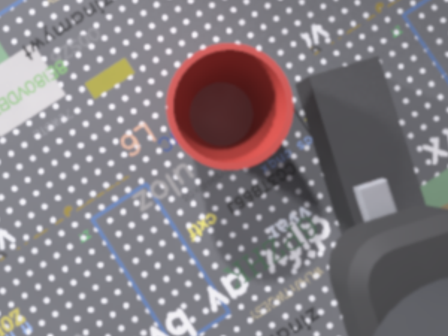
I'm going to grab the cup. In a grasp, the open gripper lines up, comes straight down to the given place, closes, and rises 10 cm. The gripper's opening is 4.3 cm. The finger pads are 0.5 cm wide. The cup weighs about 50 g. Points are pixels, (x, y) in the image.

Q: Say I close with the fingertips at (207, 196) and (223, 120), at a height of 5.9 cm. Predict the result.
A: It's held firmly, and lifts cleanly.
